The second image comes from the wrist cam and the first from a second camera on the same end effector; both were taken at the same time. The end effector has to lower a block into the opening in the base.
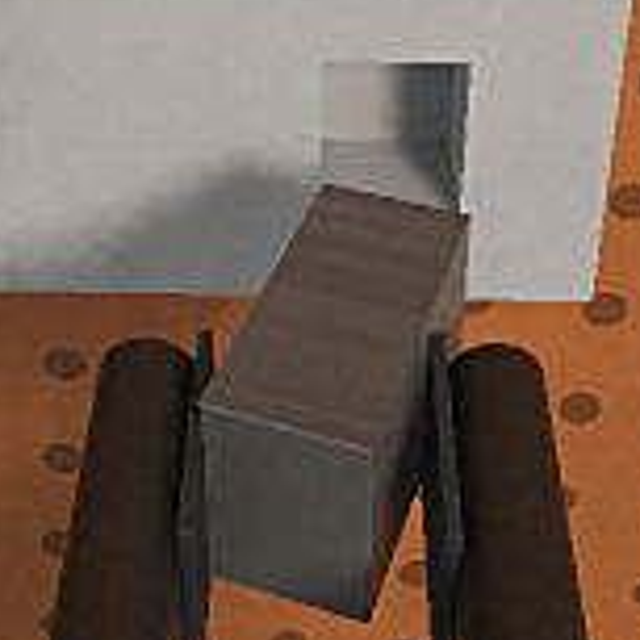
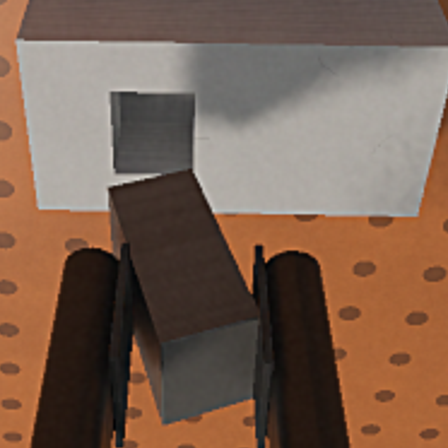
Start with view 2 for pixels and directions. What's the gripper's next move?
Swing the block's tail end 19° left, pivoting on its leading end. Move the block 0.8 mm left and 0.9 mm farther from the camera. Then push it straight in.
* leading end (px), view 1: (394, 277)
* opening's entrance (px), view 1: (393, 143)
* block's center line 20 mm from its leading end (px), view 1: (339, 398)
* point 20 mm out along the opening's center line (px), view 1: (399, 240)
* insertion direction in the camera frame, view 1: [0.02, -0.46, 0.89]
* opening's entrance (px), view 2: (153, 135)
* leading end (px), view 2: (151, 218)
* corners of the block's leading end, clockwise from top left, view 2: (107, 185), (191, 167), (191, 247), (112, 266)
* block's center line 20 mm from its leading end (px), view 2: (181, 296)
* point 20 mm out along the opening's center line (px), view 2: (148, 199)
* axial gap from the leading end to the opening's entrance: 25.8 mm
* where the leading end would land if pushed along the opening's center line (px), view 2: (156, 132)
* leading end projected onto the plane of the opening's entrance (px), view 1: (386, 148)
